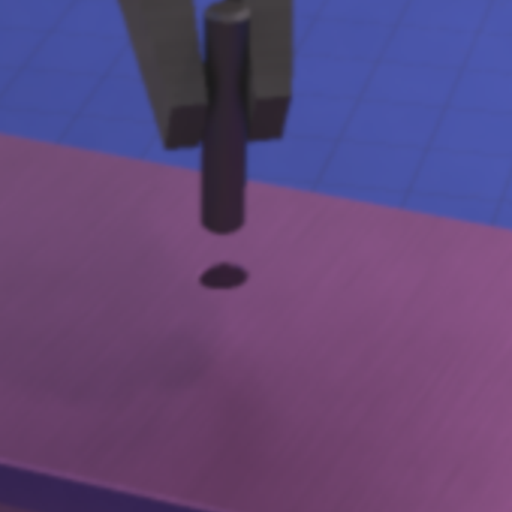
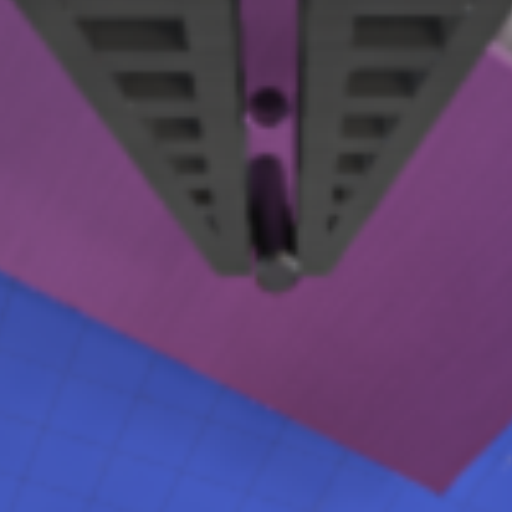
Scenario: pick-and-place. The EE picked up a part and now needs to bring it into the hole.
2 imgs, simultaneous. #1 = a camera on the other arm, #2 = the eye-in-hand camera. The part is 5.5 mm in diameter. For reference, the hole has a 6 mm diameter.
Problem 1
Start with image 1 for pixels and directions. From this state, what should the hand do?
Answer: Swing the part's rear end 3 deg left, pivoting on its leading end. Move the part 4.5 mm away from the camera. Then push it straight in.
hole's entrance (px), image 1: (223, 275)
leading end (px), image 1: (222, 226)
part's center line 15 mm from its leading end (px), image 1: (224, 114)
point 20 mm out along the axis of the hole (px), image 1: (217, 132)
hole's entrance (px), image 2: (267, 109)
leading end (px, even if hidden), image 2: (265, 169)
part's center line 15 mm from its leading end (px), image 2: (271, 221)
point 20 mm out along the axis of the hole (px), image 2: (267, 175)
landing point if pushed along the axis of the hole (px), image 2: (265, 139)
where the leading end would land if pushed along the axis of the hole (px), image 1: (224, 294)
